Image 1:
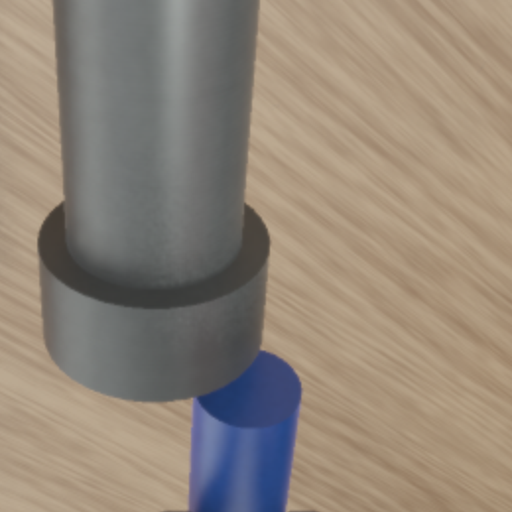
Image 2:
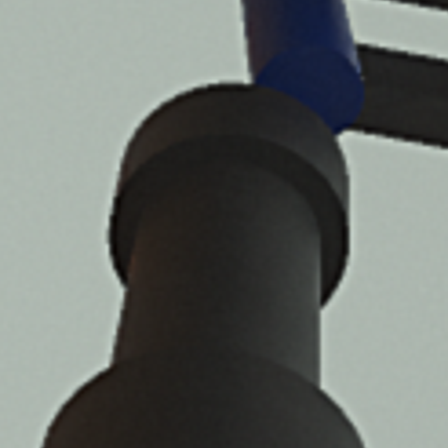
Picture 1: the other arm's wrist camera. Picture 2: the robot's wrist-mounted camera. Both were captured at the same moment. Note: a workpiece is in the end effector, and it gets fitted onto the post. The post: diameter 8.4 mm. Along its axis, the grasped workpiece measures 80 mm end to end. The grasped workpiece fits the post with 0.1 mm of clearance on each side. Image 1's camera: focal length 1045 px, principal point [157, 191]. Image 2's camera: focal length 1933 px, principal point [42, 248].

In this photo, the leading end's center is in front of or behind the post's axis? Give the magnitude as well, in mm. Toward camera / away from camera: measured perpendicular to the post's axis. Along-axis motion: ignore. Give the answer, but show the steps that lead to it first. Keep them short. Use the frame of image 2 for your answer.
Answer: Image 2: leading end at [233, 184], post at [307, 96]
Image 1: leading end at [153, 328], post at [247, 386]
Let g be the gap along the axis, d the offset away from image 2's camera, and s the offset to the right in image 2
s ≈ -6.3 mm
In image 2 it looks 5.7 mm out along the axis: 0.45 g + 0.89 d + 0.04 s = 5.7
In image 1 it looks 3.7 mm out along the axis: 0.68 g - 0.31 d - 0.66 s = 3.7
Solving: g = 1.9 mm, d = 5.7 mm
So: 5.7 mm behind
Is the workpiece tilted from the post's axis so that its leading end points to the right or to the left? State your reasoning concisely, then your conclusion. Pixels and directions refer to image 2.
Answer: Leading end at [233, 184]
30 mm back along its center line: [211, 409]
If it were straight, that would be at [252, 416]
The difference has a component of 39.9 px to the left
At about 16.08 px/mm, that's 39.9 / 16.08 = 2.5 mm
Its back end leans asin(2.5 / 30) = 5° that way, so its leading end points to the right
So: right
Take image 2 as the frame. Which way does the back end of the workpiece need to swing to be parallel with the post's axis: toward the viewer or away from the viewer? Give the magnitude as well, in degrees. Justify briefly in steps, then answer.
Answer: If it were straight, the workpiece would be seen about 29° from end-on
It's seen about 28° from end-on
Its back end leans 29 - 28 = 1° toward the viewer, so its leading end points away from the viewer
So: 1° away
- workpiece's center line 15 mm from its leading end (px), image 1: [154, 165]
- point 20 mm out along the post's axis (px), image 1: [266, 176]
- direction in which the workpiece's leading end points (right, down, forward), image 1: [-0.01, 0.85, 0.53]
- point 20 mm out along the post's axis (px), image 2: [329, 230]
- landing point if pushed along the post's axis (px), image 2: [232, 173]
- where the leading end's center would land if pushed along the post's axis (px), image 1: [152, 345]
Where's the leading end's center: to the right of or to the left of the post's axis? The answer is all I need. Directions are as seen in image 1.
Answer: left
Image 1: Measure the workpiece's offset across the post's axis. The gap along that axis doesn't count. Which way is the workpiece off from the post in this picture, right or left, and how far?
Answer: Left, 7.6 mm
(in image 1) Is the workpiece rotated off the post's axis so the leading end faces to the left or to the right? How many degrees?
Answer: 0°
